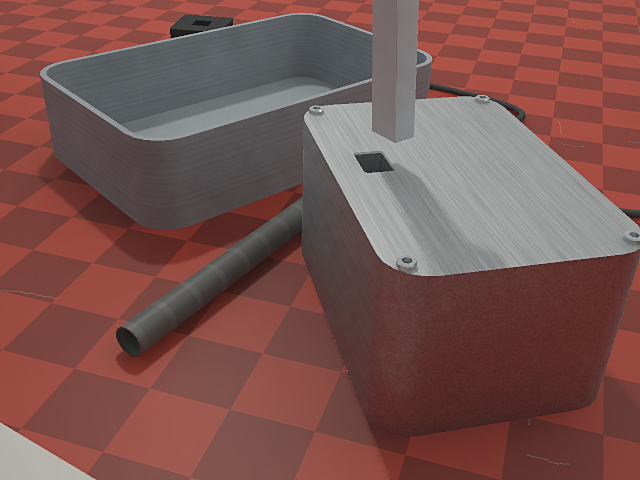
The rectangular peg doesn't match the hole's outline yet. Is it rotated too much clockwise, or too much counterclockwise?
It's rotated too much counterclockwise.
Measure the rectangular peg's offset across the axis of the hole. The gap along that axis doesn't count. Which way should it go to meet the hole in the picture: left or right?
Left
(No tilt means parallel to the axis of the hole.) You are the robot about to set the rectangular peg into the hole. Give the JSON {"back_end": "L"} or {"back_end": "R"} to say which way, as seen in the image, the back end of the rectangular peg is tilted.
{"back_end": "L"}
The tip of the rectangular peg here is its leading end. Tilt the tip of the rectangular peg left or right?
Left
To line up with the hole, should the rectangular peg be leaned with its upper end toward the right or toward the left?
Its upper end should be leaned toward the right.
